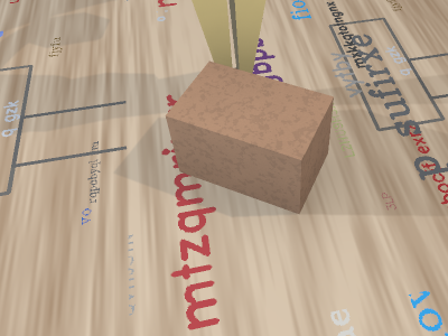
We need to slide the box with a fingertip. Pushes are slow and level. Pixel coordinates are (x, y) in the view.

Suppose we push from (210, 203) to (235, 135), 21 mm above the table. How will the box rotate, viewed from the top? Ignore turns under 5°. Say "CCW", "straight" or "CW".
CW
